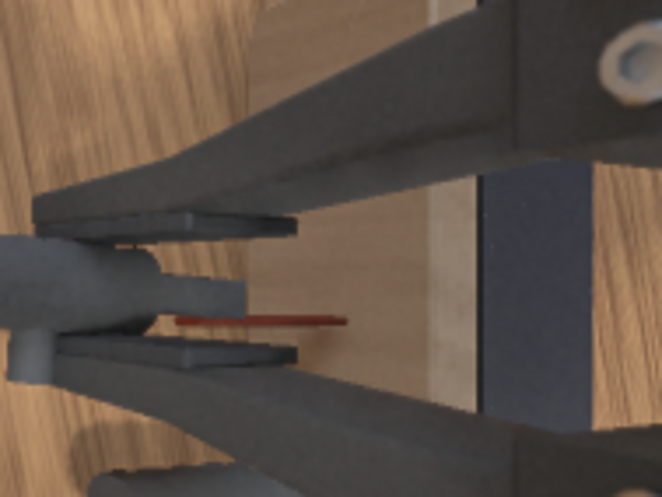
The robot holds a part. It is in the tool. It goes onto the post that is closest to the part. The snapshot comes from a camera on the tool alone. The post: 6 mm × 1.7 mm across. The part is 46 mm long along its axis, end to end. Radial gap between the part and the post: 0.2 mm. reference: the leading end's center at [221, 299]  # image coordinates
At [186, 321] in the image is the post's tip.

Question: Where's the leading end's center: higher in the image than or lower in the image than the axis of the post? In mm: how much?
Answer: 3.4 mm higher

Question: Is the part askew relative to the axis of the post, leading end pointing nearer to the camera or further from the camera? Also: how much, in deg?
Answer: 2 deg further

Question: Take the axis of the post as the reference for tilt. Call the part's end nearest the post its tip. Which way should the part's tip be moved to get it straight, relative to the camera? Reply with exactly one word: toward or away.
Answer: toward

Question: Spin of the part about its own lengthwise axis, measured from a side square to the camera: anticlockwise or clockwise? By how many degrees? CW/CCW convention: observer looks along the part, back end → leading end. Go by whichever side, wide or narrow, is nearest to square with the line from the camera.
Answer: 2 deg anticlockwise

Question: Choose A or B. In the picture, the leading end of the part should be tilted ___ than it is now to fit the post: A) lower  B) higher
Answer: B

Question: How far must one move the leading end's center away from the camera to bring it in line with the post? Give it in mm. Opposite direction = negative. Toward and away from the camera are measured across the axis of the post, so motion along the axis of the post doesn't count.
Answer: 9.9

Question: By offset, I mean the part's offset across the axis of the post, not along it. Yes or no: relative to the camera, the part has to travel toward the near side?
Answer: No

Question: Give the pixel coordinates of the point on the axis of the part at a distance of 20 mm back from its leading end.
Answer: [113, 290]

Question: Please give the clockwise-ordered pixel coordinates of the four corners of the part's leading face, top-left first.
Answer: [198, 280], [248, 280], [246, 319], [196, 317]

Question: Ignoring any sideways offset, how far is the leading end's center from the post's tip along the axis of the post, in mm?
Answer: 1.7 mm

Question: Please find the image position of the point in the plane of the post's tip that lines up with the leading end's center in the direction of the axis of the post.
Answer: [230, 299]

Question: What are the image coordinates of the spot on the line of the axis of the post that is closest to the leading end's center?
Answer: [177, 321]
